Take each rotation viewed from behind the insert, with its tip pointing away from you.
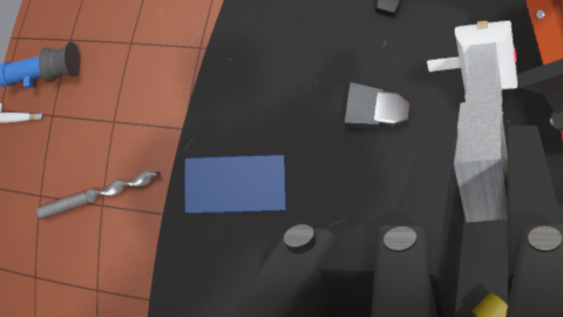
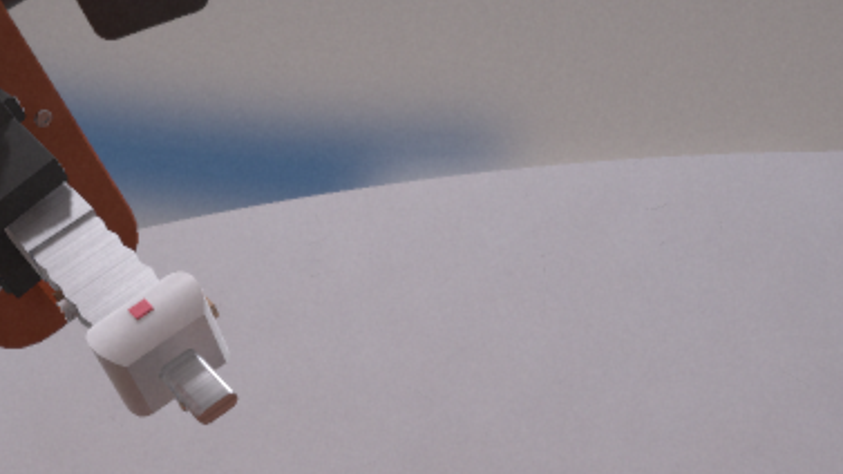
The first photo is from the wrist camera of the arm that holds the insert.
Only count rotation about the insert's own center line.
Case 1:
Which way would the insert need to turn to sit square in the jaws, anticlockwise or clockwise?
Clockwise
